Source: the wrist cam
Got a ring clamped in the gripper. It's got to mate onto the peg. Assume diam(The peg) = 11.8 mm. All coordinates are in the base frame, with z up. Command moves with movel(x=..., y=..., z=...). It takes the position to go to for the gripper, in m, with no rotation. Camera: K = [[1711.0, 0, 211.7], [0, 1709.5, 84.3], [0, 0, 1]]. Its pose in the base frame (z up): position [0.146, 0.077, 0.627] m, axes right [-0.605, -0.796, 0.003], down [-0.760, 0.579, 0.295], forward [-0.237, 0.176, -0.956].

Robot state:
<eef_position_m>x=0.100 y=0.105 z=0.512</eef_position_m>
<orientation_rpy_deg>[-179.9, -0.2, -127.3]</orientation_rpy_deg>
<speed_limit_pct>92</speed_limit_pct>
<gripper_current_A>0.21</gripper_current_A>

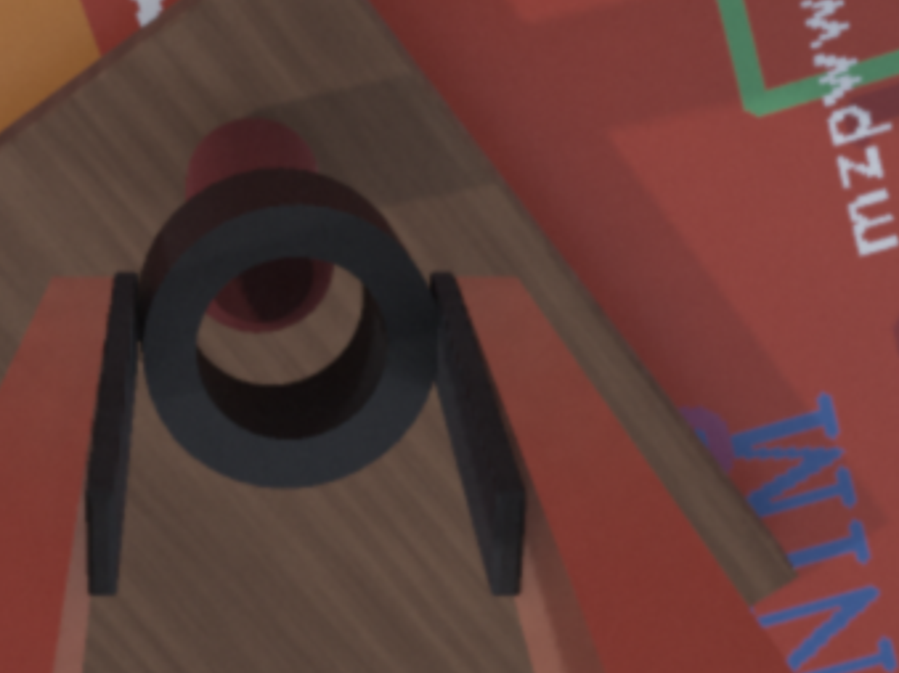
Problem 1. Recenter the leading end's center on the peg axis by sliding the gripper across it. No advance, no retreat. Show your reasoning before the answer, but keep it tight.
Now at x=0.100 y=0.105 z=0.512
Move by x=0.001 y=0.000 z=0.000
x: 0.100 + 0.001 = 0.101
y: 0.105 + 0.000 = 0.105
z: 0.512 + 0.000 = 0.512
So: movel(x=0.101, y=0.105, z=0.512)
